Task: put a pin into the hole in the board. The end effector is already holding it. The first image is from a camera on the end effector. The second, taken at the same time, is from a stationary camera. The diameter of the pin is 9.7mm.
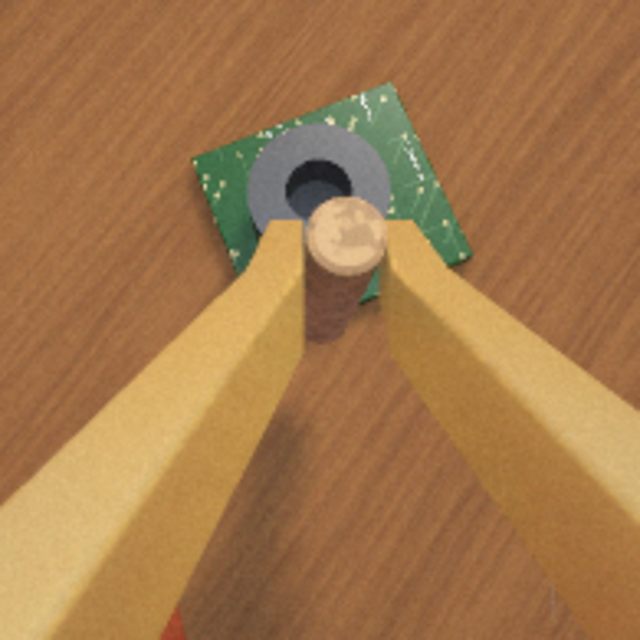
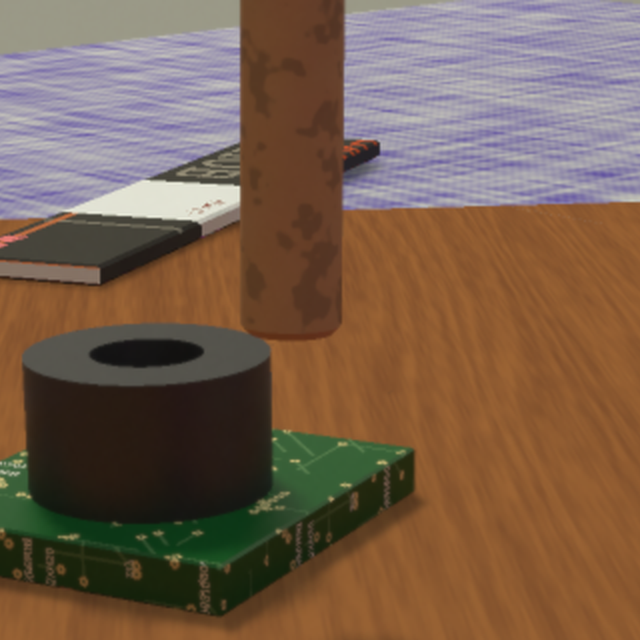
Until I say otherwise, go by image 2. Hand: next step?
Swing the pin's rear end 3 degrees towards the camera, pivoting on its leading end. Move the pin 14 mm left and 19 mm away from the camera. Then guide it straight in.
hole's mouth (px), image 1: (318, 190)
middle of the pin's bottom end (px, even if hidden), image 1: (320, 315)
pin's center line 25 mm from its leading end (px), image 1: (331, 282)
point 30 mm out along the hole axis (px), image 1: (322, 133)
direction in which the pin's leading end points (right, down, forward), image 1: [-0.05, 0.32, 0.95]
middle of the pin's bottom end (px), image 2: (290, 332)
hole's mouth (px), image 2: (146, 352)
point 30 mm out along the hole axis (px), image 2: (136, 63)
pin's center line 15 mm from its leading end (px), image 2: (291, 176)
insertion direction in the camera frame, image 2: [0.02, 0.95, 0.31]
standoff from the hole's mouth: 6 mm
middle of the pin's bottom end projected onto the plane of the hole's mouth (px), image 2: (291, 397)
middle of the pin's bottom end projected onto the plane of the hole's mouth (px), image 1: (319, 322)
